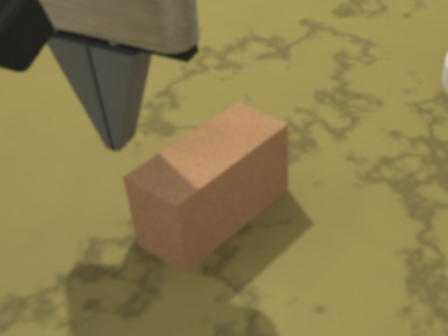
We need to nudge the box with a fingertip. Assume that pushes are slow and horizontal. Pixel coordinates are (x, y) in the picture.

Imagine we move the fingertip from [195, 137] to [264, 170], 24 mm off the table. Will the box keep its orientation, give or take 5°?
No
